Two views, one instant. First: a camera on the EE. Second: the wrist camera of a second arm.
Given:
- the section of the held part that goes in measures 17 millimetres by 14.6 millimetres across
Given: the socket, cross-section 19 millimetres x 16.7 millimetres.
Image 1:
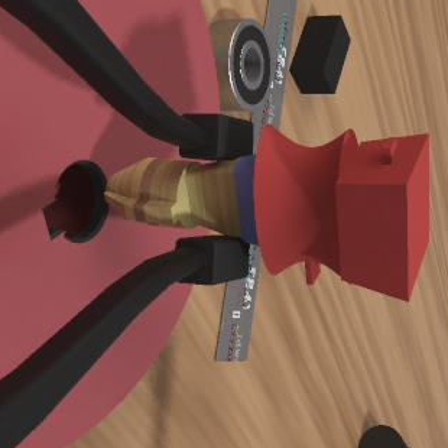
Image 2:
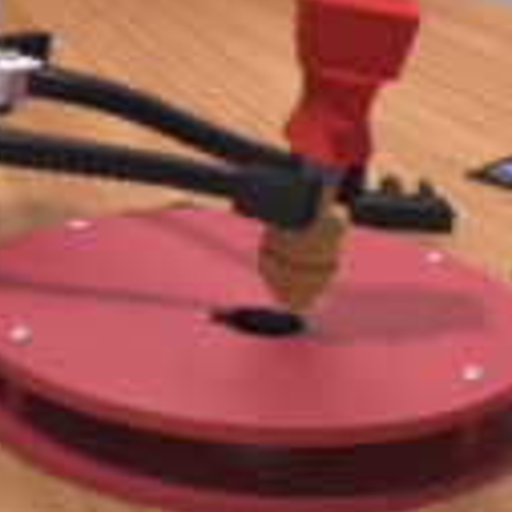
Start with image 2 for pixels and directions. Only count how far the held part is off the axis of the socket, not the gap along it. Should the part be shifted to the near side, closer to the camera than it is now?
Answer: Yes
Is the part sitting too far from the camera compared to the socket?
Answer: Yes
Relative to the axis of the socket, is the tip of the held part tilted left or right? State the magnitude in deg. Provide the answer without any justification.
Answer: Left, 5 degrees
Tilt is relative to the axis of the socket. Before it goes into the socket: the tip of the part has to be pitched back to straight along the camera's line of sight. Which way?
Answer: Toward the lens
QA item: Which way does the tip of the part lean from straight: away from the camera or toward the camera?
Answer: The tip leans 4° away from the camera.
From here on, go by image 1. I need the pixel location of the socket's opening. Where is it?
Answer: [82, 201]
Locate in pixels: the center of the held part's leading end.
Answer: [114, 188]
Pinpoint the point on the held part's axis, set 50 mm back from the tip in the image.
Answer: [331, 207]
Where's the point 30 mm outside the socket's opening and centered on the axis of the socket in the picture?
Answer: [200, 210]
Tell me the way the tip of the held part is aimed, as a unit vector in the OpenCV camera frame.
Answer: [-0.95, -0.07, 0.30]
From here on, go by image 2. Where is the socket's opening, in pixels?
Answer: [264, 321]
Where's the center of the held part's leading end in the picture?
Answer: [294, 304]
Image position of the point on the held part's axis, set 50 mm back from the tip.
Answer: [340, 80]
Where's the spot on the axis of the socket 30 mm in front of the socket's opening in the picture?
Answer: [277, 186]
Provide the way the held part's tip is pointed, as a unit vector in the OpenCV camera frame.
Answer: [-0.21, 0.91, 0.35]
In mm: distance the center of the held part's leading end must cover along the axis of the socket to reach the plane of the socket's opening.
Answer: 4 mm
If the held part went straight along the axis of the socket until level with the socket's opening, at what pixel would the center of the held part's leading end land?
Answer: [292, 322]
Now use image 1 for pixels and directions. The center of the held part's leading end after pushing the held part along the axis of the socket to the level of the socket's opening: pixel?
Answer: [99, 187]
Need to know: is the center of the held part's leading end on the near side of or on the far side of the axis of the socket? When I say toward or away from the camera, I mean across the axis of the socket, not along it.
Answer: Far side
